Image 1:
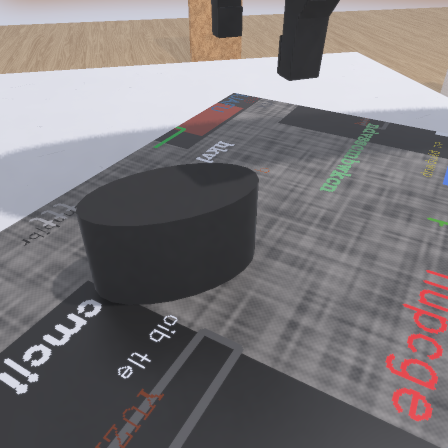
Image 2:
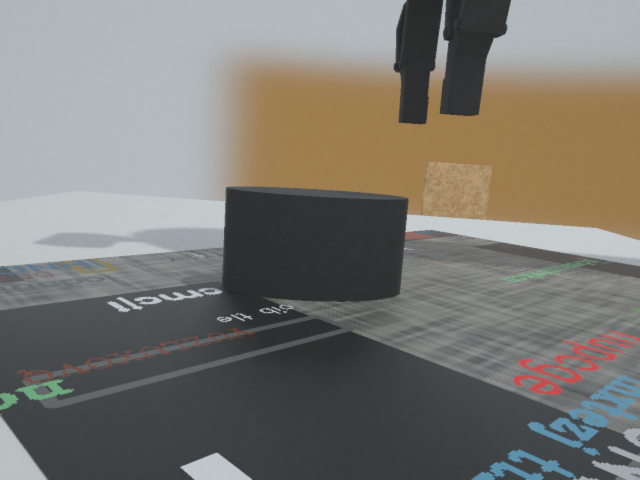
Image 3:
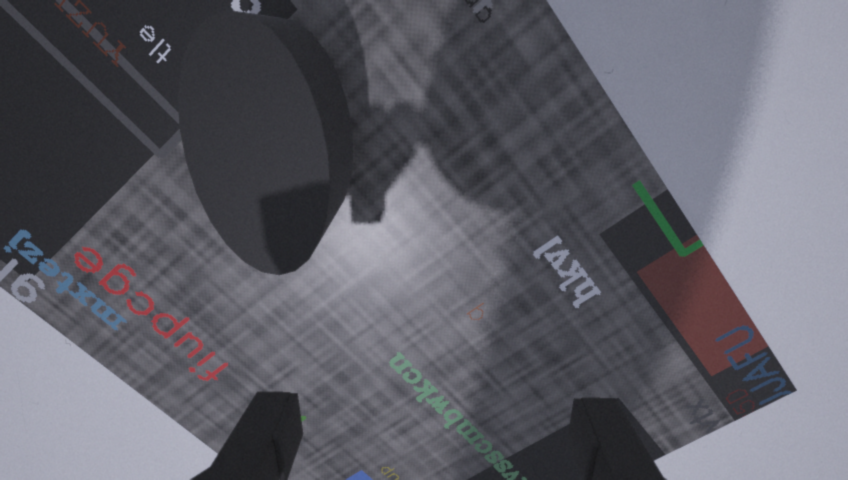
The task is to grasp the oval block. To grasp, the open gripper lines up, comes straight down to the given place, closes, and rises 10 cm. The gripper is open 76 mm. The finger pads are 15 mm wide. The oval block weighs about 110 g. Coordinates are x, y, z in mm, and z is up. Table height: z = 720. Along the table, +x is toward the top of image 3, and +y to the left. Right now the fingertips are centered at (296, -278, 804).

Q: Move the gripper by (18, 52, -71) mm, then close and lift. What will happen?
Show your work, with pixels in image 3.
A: Open fingertips: (218, 249) and (401, 251)
Their height above the table: 12 mm
Way in: clear.
The fingers overlap it by 32 mm from their tips.
They meet a corner or a slope.
That's too steep for friction to hold.
Answer: It slips out as the fingers close.

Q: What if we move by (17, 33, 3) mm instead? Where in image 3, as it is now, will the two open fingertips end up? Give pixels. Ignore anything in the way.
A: (167, 370) and (453, 375)

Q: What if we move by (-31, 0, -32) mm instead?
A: (333, 413) and (536, 417)

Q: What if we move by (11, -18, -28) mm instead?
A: (376, 326) and (607, 329)

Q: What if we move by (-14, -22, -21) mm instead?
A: (387, 399) and (614, 404)

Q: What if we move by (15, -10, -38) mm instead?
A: (355, 299) and (576, 302)

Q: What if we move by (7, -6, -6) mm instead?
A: (326, 380) and (590, 385)
